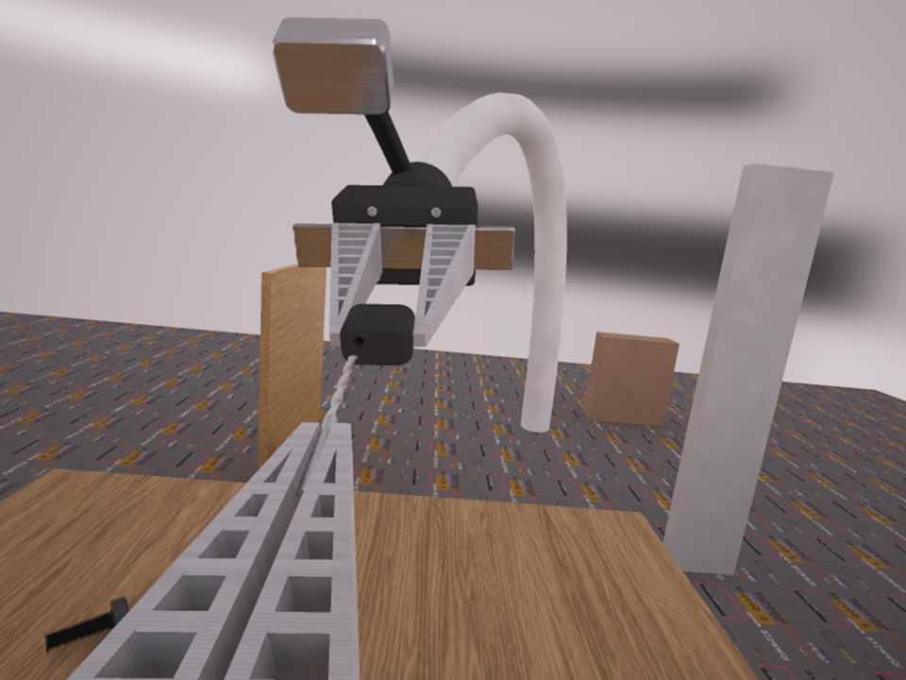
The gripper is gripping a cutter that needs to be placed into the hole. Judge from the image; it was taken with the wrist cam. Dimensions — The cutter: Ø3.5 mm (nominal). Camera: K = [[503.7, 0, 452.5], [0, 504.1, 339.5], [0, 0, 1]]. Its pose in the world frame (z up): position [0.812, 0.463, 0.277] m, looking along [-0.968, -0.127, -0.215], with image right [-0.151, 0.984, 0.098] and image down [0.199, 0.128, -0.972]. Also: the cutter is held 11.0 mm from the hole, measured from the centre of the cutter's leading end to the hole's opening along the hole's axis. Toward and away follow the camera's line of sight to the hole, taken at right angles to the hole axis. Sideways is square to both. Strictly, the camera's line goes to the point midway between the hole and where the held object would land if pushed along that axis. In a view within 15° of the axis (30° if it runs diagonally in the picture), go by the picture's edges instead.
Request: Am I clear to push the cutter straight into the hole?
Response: Yes. It's lined up and straight, so push it straight in.
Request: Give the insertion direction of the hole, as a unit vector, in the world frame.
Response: [-0.95, -0.17, 0.25]
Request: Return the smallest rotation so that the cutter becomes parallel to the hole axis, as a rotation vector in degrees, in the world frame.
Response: [0, 0, 0]
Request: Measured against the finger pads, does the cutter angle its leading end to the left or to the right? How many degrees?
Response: 0°
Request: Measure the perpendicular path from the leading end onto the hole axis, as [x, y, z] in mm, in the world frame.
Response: [0.0, 0.0, 0.0]
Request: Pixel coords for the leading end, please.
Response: (353, 357)
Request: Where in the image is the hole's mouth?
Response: (359, 341)
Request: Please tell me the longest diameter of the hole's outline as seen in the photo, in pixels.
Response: 11
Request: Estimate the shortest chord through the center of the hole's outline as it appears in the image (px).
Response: 10
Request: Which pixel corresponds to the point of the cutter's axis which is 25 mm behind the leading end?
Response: (337, 402)
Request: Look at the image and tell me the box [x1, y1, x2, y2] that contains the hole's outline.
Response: [353, 336, 364, 346]
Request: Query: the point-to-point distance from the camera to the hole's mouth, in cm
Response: 17.3 cm
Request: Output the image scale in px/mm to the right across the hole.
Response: 3.0
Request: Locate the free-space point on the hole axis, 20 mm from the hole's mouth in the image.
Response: (348, 371)
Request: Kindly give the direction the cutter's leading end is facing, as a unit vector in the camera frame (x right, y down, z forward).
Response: [0.00, -0.46, 0.89]
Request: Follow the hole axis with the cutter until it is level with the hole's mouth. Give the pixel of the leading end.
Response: (359, 341)
